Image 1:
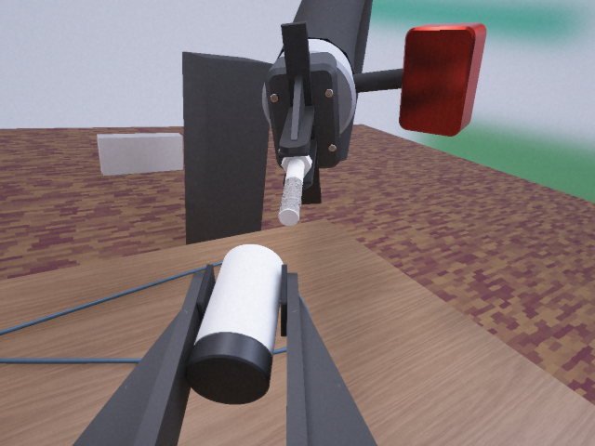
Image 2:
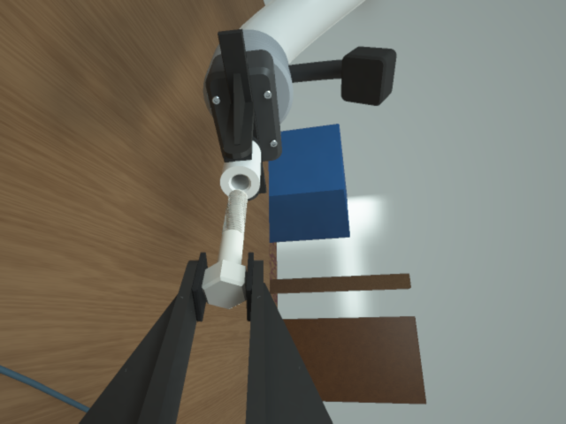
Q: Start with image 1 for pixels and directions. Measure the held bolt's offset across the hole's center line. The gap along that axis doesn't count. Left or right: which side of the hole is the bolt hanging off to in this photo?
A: right

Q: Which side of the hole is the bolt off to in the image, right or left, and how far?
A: Right, 8.7 mm

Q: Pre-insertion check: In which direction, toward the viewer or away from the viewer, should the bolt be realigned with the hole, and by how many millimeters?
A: Away from the viewer, 3.9 mm

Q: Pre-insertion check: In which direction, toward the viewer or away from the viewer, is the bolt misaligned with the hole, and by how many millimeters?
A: Toward the viewer, 3.9 mm
